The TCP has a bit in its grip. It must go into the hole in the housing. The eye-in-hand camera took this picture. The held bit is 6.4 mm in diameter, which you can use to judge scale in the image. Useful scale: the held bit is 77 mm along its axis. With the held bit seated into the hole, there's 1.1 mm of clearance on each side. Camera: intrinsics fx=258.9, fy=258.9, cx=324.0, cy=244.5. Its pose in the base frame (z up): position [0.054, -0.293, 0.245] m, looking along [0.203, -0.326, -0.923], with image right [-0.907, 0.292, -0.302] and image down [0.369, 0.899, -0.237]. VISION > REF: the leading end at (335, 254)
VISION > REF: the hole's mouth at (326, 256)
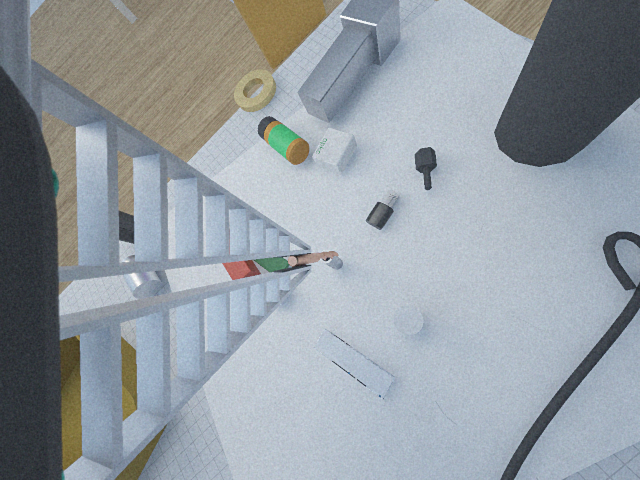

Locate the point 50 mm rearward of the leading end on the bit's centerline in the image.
(311, 258)
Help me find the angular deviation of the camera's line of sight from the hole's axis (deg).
21°
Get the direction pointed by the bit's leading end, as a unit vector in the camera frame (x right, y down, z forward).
[0.34, -0.01, 0.94]
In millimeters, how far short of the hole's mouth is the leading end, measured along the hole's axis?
7.4 mm
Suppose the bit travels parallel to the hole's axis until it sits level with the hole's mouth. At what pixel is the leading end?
(337, 256)
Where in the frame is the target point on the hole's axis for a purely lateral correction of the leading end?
(323, 254)
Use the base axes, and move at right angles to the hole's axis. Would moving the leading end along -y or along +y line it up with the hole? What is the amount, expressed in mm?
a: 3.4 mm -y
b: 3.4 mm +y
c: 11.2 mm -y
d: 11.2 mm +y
a
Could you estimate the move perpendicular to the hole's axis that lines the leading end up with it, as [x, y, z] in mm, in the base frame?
[9.7, -3.4, 0.0]
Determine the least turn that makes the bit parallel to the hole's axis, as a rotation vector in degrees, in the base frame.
[13, -7, 0]
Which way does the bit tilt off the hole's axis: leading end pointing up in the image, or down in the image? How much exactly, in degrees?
Up, 14°
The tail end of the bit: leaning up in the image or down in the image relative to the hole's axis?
Down
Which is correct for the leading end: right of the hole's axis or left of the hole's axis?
Right
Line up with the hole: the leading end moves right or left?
Left
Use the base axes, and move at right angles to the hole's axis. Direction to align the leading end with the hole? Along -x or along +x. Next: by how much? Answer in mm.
+x, 9.7 mm
